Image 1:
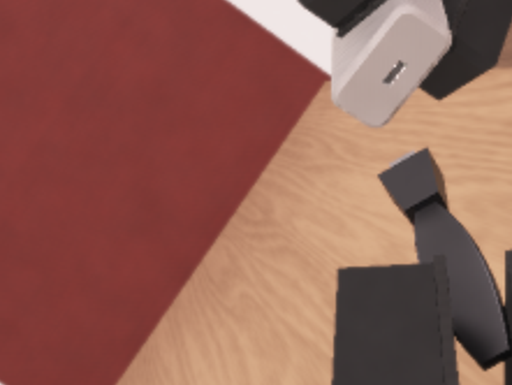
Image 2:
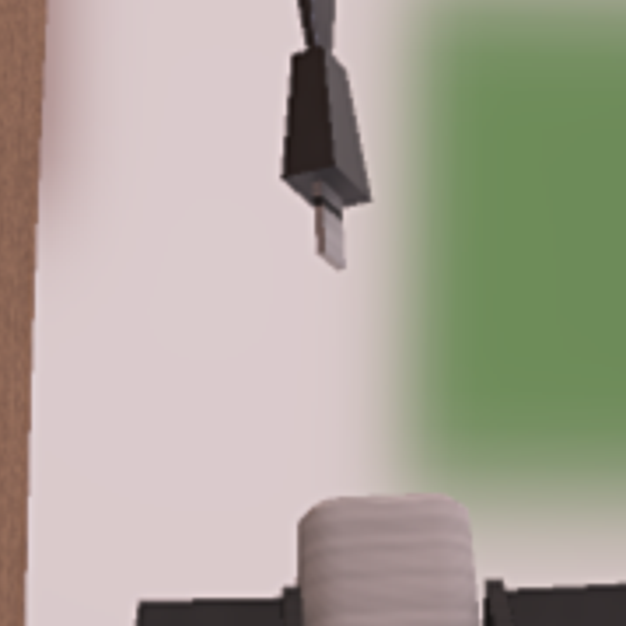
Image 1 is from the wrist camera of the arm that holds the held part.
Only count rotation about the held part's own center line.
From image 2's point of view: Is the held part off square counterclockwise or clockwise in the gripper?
Clockwise
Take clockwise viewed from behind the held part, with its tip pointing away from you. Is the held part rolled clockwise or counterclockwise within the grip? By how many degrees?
Counterclockwise, 25 deg
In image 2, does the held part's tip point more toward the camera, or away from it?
Toward
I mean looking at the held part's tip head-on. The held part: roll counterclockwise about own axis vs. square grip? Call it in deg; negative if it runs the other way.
-25
